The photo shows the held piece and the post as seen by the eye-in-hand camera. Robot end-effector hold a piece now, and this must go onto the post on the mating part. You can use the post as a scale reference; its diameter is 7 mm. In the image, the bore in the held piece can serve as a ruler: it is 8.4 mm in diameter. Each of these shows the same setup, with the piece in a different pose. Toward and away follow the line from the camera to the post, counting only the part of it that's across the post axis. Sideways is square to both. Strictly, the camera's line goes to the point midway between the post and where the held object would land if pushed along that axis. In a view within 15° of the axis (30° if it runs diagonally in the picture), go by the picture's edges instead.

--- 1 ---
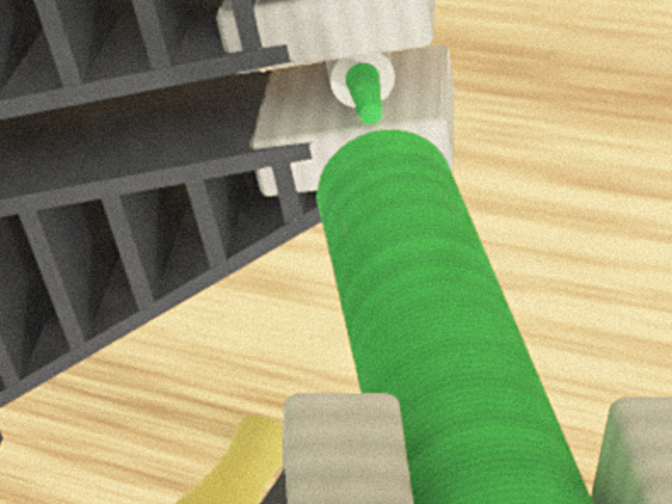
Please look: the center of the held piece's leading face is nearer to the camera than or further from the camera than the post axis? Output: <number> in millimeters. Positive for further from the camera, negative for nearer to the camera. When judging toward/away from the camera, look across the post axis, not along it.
1.3

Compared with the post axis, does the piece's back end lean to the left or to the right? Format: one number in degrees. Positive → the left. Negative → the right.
-2

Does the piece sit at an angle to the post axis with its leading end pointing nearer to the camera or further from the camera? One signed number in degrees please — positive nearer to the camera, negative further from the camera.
1

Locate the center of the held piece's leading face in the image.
(384, 189)

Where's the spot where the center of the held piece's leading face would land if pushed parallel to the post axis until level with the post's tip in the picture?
(369, 127)

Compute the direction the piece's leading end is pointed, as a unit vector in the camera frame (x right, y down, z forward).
[-0.08, -0.54, 0.84]

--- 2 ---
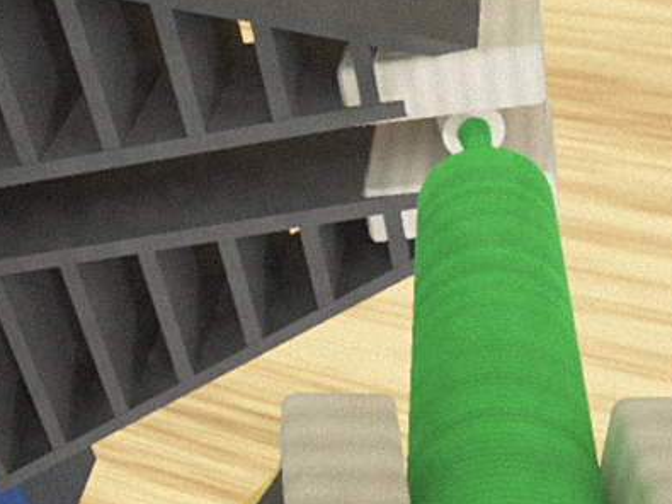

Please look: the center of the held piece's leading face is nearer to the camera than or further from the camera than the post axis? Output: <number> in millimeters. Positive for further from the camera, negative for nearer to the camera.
-4.2

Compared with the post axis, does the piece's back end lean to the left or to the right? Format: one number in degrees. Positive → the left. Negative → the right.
6

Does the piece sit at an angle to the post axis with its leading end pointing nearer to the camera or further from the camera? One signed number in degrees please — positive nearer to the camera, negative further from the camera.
-4

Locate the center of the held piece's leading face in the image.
(484, 206)

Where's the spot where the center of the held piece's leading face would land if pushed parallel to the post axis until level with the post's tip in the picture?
(464, 136)

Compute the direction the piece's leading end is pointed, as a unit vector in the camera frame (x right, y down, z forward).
[0.12, -0.50, 0.85]

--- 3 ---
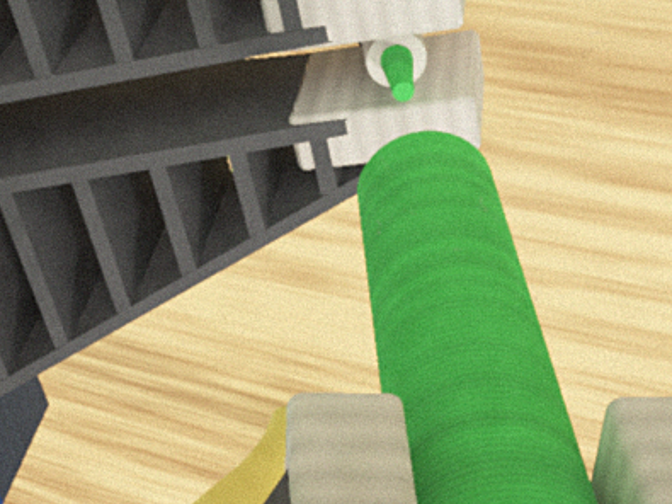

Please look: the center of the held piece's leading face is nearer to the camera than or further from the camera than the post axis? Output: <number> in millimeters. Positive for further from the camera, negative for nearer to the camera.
0.0

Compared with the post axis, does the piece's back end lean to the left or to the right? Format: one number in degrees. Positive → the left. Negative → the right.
0

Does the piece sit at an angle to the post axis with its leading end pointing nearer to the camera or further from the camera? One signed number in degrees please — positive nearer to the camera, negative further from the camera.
0

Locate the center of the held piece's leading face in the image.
(424, 190)

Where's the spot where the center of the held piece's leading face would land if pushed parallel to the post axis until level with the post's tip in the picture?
(403, 92)

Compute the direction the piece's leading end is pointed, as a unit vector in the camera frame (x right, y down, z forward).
[0.00, -0.54, 0.84]

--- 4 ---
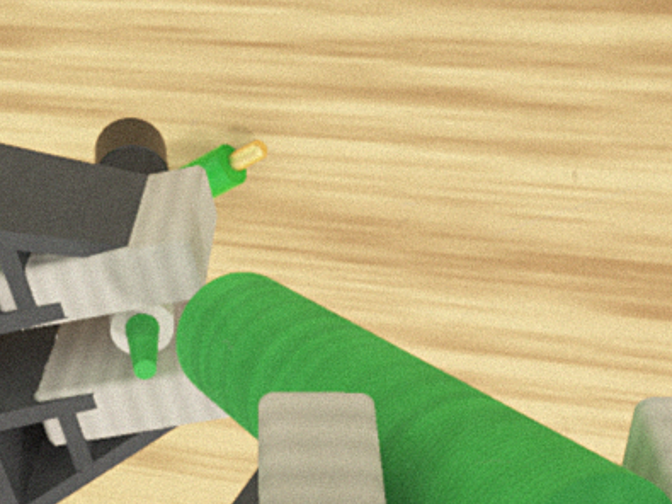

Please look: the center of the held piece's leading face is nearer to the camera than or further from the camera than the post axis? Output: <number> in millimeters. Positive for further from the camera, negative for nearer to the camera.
-5.5

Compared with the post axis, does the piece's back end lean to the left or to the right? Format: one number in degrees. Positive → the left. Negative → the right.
-16

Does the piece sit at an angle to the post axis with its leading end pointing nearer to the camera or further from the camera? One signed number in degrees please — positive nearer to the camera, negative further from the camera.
-12

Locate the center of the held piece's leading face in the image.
(237, 335)

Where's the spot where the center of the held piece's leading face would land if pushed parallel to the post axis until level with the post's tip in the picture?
(231, 305)

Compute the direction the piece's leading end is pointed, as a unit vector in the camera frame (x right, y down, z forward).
[-0.37, -0.20, 0.91]

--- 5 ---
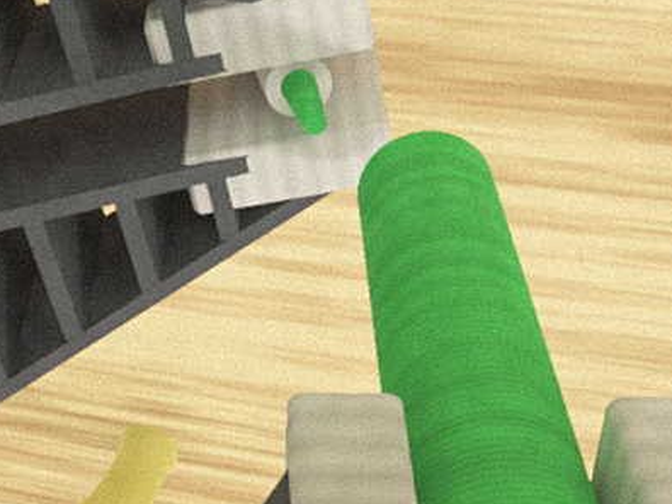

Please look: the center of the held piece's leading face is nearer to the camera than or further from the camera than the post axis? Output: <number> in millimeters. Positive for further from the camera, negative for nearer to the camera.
6.8

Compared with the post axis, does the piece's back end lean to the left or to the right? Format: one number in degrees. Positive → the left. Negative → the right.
8

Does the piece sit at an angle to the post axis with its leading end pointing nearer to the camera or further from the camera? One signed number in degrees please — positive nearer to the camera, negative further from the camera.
-4

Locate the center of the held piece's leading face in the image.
(424, 190)

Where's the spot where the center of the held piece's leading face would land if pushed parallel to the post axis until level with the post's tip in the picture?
(404, 152)

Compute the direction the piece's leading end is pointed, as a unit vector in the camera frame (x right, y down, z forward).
[0.00, -0.54, 0.84]

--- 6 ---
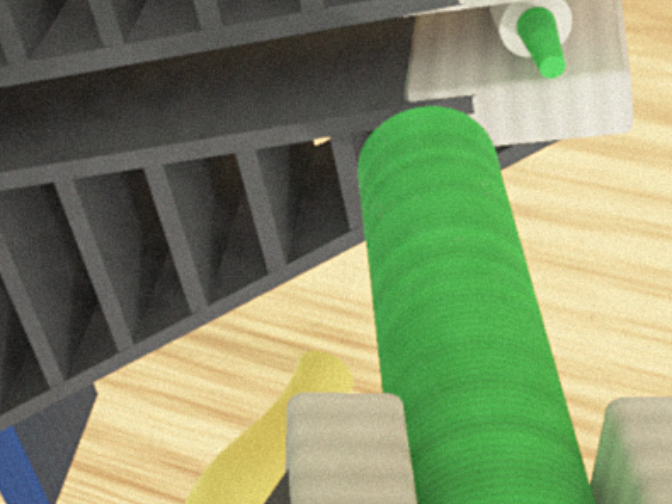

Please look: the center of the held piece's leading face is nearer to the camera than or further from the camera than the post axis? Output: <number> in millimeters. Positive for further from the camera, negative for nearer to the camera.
4.0

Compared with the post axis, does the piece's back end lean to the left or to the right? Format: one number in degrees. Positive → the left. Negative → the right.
0

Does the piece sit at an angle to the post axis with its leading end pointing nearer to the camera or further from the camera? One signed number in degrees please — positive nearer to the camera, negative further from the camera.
0

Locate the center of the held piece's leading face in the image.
(426, 165)

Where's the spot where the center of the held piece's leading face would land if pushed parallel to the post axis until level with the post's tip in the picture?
(423, 150)

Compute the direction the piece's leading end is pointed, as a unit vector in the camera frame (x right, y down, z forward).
[0.00, -0.60, 0.80]

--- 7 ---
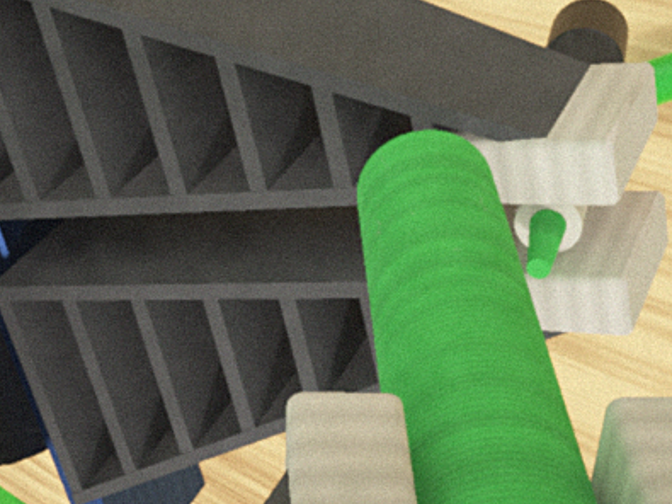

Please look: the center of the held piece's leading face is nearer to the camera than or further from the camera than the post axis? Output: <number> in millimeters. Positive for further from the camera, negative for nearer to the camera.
-6.5

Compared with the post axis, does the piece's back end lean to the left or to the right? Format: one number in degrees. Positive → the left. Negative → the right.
-16

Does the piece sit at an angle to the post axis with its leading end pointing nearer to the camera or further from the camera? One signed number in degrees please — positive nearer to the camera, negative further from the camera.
-3

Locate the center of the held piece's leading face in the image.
(424, 190)

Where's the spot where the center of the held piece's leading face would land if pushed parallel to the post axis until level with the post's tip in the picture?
(431, 173)

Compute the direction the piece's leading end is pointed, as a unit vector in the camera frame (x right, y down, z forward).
[0.00, -0.54, 0.84]

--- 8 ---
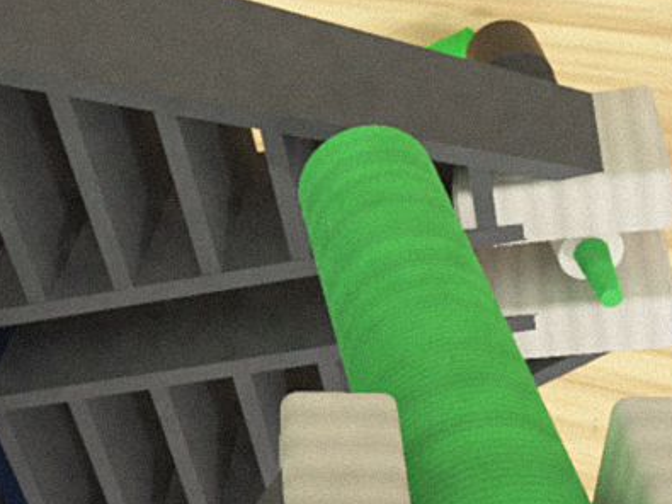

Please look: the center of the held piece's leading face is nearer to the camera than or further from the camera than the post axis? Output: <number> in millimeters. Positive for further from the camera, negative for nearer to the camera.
-20.5

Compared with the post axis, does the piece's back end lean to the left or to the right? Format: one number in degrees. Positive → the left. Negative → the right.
-5

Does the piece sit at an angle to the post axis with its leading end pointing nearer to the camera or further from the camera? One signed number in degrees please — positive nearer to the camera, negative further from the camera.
3

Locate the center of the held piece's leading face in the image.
(365, 185)

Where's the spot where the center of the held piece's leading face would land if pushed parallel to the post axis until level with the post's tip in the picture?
(364, 176)

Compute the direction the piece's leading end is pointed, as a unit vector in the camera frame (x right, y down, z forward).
[-0.11, -0.55, 0.83]
